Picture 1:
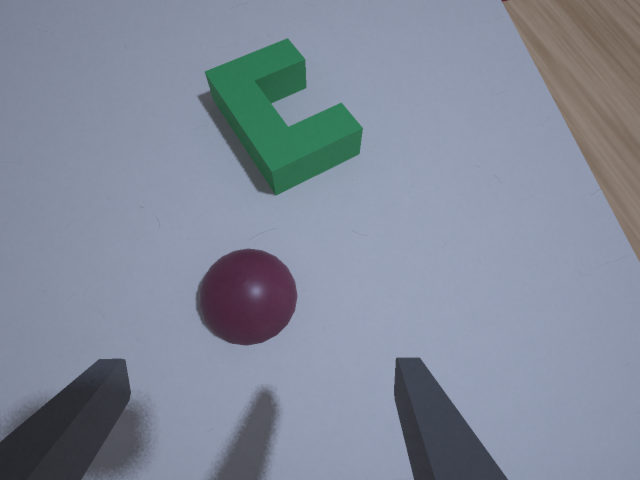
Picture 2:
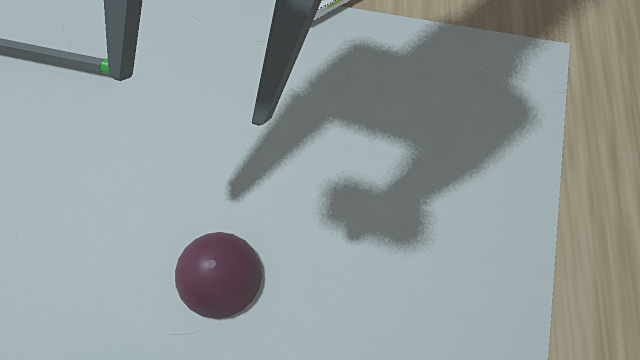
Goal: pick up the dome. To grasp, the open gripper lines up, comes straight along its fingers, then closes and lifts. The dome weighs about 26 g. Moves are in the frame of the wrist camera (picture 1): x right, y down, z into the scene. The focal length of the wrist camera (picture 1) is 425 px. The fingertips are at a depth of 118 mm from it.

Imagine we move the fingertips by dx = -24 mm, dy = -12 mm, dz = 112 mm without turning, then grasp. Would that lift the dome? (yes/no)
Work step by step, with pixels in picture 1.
Open fingertips: (176, 287) and (313, 286)
Their height above the table: 15 mm
Way in: clear.
The fingers overlap it by 17 mm from their tips.
Width at the pads: 49 mm
Once gripped, the pads press on it about 25° from head-on.
Weight: about 26 g
Center of mass: (246, 290)
The pads can hold that.
Answer: yes

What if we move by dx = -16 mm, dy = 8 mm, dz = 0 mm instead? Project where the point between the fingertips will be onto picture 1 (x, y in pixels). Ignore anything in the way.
(202, 404)

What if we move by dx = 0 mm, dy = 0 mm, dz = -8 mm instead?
(257, 386)

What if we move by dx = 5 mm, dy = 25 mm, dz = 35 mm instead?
(289, 413)

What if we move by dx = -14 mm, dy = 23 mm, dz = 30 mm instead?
(232, 413)

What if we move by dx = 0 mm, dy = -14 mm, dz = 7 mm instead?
(264, 319)

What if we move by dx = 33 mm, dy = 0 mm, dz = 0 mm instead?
(379, 375)
